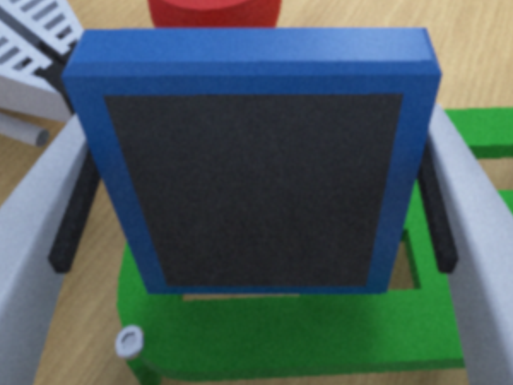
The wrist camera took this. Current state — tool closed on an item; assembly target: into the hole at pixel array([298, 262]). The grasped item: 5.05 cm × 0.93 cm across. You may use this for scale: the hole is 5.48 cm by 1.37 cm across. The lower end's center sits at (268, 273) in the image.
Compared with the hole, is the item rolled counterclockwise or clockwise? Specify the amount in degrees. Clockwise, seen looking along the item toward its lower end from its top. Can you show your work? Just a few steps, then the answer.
Across its lower end, its midline runs from (159, 274) to (376, 273)
Matched to the hole, that would run from (158, 279) to (376, 268)
So it's rolled about 2° clockwise
Answer: 2° clockwise

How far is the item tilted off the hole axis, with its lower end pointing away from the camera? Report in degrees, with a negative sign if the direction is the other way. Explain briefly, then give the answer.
Lower end at (268, 273)
50 mm back along its center line: (258, 129)
If it were straight, that would be at (258, 136)
The difference has a component of 7.3 px farther from the camera
At about 5.3 px/mm, that's 7.3 / 5.3 = 1.4 mm
Its top leans asin(1.4 / 50) = 2° that way, so its lower end points closer to the camera
Answer: -2

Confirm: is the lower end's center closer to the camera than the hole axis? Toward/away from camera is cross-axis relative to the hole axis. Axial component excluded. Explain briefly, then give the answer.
Lower end at (268, 273), hole at (298, 262)
Gap along the axis ≈ 5.5 mm
Pushed straight in, it lands at (268, 284)
Its miss has a component of 20.7 px closer to the camera
Scale that way ≈ 4.61 px/mm
Offset = 20.7 / 4.61 = 4.5 mm
Answer: Yes

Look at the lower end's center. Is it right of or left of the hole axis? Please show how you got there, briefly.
Lower end at (268, 273), hole at (298, 262)
Gap along the axis ≈ 5.5 mm
Pushed straight in, it lands at (268, 284)
Its miss has a component of 30.3 px left
Scale that way ≈ 4.33 px/mm
Offset = 30.3 / 4.33 = 7.0 mm
Answer: Left
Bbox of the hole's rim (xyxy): [177, 228, 421, 300]
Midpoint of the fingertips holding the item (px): (261, 109)
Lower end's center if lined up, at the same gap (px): (298, 251)
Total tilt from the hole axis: 2°
